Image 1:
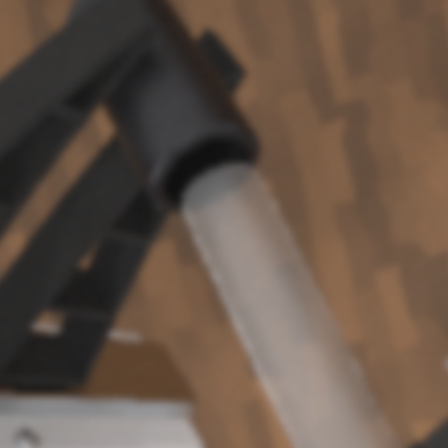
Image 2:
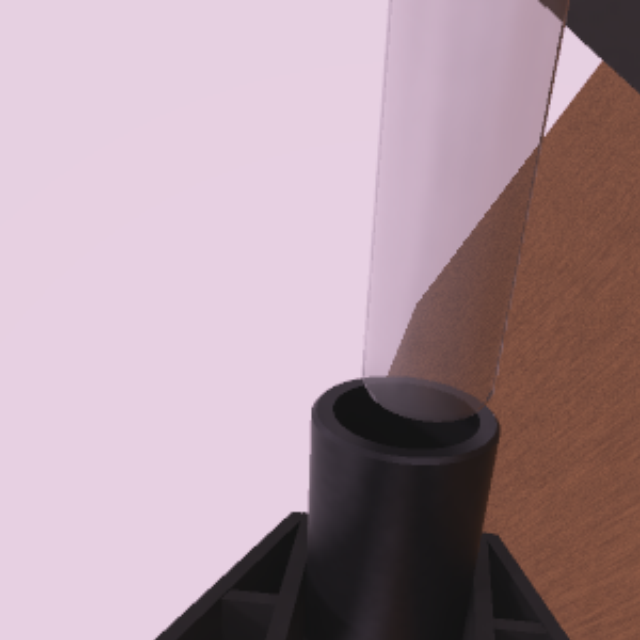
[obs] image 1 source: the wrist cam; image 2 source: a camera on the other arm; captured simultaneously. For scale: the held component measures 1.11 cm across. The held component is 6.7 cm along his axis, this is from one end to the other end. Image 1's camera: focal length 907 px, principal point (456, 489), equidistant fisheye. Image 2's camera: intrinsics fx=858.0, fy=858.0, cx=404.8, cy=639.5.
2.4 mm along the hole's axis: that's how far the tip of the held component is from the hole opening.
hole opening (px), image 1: (207, 172)
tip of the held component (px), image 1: (219, 189)
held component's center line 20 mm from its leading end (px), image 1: (280, 313)
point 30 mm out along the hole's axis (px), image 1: (314, 351)
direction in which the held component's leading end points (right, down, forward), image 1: [-0.46, -0.88, 0.14]
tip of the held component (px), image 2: (427, 390)
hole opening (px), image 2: (407, 413)
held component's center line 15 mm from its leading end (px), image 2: (452, 197)
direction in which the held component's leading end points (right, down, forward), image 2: [-0.10, 0.70, 0.70]
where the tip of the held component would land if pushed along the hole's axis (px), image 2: (423, 417)
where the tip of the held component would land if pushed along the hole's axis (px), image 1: (212, 176)

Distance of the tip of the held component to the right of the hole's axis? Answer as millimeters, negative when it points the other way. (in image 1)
0

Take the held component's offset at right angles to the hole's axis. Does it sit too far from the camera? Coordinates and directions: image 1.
Yes.

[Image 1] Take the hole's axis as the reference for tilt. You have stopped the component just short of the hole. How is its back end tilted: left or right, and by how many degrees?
Left, 4°

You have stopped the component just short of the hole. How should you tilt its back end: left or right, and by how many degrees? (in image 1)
Right, 4°

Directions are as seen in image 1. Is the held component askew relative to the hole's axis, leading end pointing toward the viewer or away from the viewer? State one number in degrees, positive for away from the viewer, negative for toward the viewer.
-2
